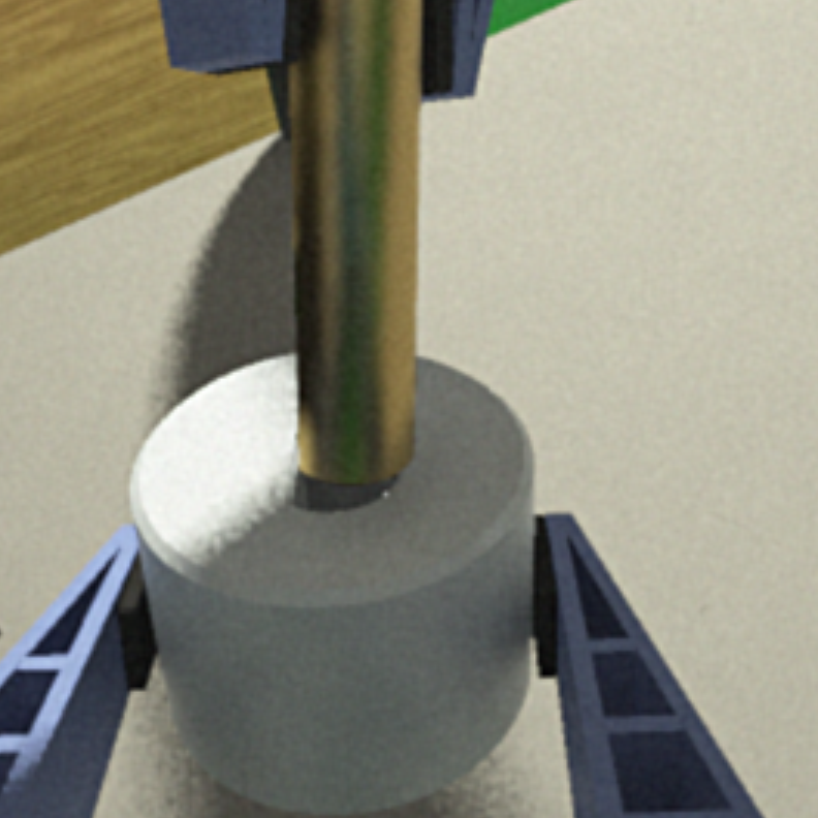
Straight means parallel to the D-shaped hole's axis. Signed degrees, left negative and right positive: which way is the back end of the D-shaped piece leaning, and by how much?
+3°
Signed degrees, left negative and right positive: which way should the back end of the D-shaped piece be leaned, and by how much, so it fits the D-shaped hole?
-3°
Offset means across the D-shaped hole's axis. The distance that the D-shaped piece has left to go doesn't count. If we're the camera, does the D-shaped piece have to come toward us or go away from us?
away from us
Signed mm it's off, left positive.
-2.0 mm
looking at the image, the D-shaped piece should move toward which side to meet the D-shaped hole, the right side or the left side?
the left side
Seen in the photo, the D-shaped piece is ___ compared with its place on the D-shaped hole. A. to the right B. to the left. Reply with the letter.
A
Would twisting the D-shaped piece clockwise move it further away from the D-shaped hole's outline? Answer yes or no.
Yes
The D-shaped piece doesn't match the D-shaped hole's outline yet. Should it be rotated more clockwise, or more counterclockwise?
It should be rotated more counterclockwise.
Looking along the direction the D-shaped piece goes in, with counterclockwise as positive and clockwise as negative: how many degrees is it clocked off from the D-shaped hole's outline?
-21°
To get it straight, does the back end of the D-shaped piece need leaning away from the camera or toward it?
Toward the camera
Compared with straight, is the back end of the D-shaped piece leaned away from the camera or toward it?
Away from the camera
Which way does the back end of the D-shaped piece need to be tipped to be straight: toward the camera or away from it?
The back end needs to be tipped toward the camera.
